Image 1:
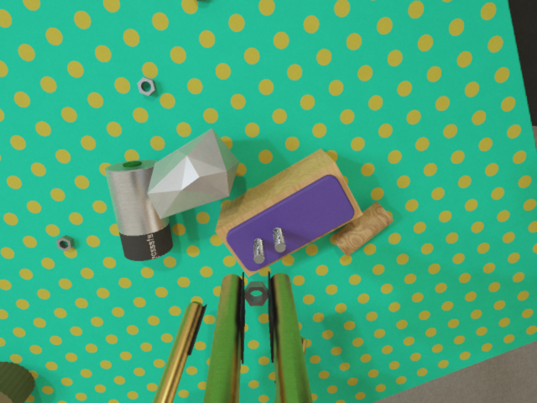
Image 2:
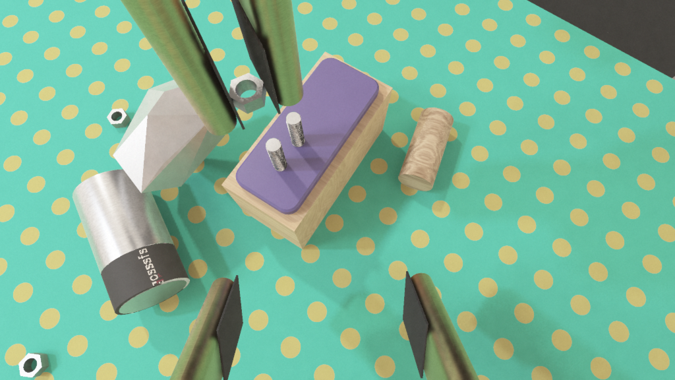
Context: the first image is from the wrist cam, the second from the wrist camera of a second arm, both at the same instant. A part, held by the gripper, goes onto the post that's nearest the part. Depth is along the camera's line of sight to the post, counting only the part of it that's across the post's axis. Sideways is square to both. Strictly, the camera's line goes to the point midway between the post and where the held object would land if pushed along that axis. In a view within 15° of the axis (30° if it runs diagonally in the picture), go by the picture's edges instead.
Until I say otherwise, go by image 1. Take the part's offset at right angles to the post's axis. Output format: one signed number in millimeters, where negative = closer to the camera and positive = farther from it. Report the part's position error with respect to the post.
-1.7
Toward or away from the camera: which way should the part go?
Away from the camera
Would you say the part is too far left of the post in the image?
Yes
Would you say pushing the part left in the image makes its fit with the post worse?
Yes
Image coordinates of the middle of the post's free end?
(259, 259)
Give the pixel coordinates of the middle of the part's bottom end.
(256, 290)
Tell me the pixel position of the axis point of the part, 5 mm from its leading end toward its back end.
(256, 296)
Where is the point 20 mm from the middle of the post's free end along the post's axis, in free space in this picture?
(259, 280)
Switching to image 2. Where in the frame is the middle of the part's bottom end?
(250, 98)
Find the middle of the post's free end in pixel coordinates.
(273, 144)
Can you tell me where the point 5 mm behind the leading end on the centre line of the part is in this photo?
(246, 88)
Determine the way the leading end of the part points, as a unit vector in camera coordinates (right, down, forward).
[0.02, 0.36, 0.93]
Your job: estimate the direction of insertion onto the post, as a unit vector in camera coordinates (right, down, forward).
[0.00, 0.32, 0.95]
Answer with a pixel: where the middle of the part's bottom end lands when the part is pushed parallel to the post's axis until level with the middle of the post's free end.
(267, 142)
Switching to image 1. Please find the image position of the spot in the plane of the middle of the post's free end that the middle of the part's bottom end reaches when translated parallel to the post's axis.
(255, 256)
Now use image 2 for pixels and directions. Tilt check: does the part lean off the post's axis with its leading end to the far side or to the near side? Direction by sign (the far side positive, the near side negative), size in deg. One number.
-2
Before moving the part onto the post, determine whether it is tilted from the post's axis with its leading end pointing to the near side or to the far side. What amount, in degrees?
near side, 2°
